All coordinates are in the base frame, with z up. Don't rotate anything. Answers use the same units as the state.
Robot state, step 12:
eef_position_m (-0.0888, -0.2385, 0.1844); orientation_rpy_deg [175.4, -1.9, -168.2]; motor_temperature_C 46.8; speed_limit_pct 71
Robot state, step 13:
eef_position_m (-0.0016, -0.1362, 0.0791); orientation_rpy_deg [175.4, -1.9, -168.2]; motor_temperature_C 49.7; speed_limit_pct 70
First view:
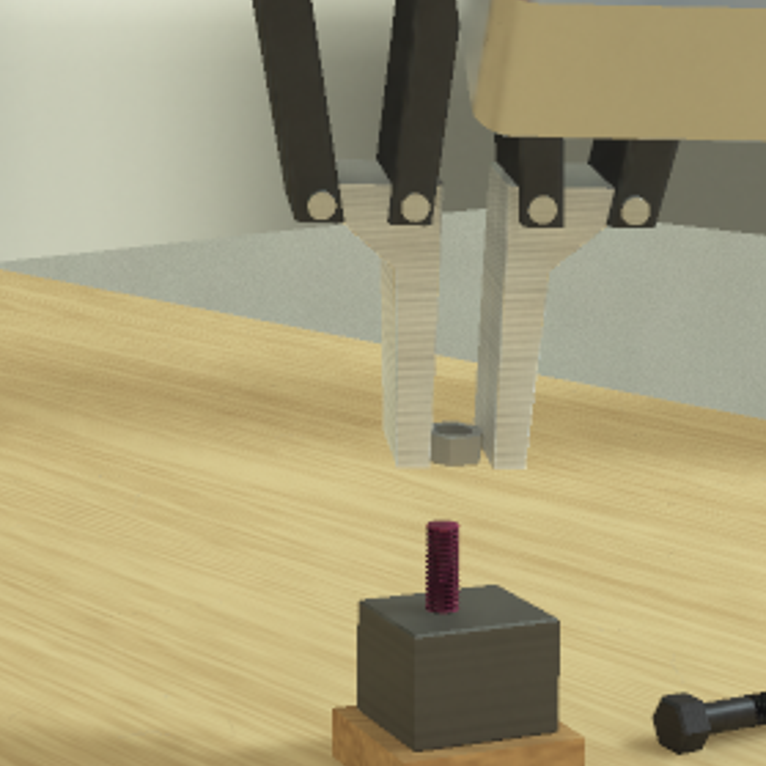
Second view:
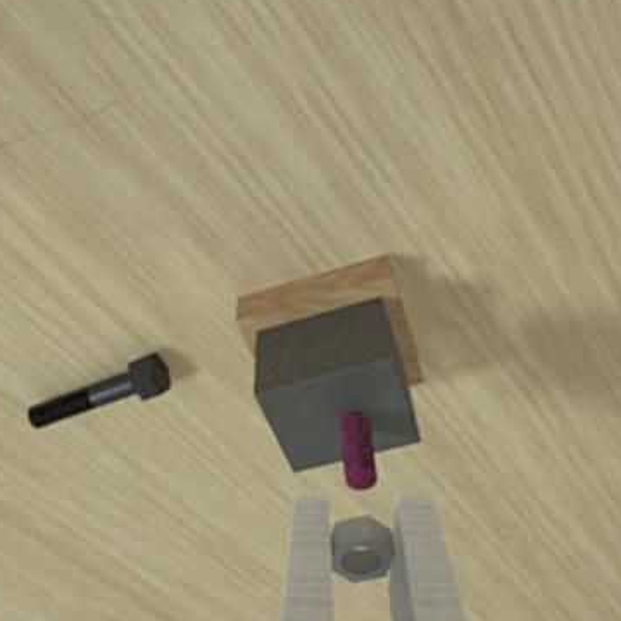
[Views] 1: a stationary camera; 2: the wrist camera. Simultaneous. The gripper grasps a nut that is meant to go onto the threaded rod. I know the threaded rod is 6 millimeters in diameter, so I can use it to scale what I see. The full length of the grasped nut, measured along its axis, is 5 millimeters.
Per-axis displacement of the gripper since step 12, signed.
(0.0872, 0.1023, -0.1053)
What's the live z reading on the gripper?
0.0791
